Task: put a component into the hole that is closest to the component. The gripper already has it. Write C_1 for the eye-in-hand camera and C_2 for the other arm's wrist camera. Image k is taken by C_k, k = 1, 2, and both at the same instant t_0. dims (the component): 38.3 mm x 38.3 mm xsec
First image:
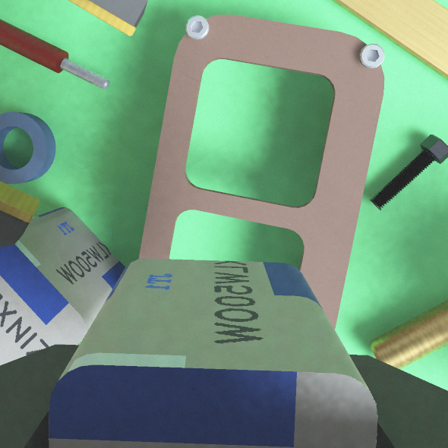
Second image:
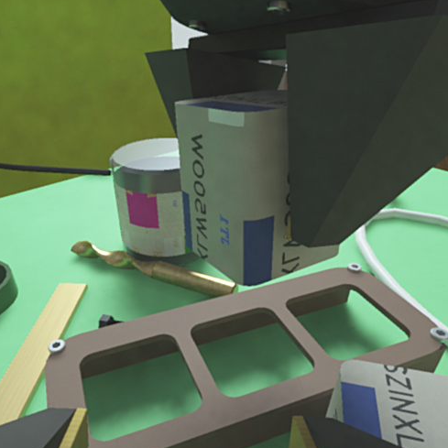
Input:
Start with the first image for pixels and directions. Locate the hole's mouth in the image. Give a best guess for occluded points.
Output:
(229, 283)
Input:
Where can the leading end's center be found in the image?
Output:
(211, 350)
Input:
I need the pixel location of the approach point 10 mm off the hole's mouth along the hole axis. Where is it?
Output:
(226, 294)
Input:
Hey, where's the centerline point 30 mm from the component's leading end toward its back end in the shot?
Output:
(210, 443)
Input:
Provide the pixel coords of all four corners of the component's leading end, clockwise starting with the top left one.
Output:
(120, 257), (307, 263), (299, 442), (117, 435)
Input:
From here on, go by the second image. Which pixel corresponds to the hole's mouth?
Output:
(249, 346)
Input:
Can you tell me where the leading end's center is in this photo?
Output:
(258, 247)
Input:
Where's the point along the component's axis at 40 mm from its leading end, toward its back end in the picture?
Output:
(261, 118)
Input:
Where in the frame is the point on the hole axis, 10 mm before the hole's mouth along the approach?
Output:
(250, 328)
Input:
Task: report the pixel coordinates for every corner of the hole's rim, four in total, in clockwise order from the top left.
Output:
(186, 327), (268, 304), (321, 368), (224, 401)
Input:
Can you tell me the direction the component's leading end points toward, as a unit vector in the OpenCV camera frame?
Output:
[0.07, 0.87, 0.48]
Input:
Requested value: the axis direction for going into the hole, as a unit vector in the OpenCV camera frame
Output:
[0.03, 0.82, 0.57]
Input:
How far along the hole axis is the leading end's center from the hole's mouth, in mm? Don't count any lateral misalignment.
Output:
47.2 mm
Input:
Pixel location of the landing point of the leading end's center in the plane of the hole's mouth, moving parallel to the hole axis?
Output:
(249, 347)
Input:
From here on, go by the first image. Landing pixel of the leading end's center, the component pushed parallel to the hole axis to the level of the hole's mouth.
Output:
(228, 282)
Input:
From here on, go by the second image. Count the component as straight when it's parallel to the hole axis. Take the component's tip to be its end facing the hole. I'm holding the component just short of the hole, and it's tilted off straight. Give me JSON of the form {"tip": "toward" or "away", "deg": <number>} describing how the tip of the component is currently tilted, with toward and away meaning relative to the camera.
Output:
{"tip": "toward", "deg": 5}
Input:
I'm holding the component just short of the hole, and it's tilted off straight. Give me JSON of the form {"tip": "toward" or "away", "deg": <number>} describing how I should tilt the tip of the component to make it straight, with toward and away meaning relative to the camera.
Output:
{"tip": "away", "deg": 5}
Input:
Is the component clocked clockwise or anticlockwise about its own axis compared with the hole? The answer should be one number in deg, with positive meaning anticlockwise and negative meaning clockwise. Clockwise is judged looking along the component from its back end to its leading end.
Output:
+9
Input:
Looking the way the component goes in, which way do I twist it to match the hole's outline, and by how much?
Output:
Clockwise, 9°
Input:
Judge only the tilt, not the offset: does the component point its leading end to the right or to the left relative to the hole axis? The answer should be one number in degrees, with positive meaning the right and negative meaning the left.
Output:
+3
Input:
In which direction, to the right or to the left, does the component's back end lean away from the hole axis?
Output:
left
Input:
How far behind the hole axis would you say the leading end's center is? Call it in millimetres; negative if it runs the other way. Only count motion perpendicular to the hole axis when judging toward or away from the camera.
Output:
-0.3
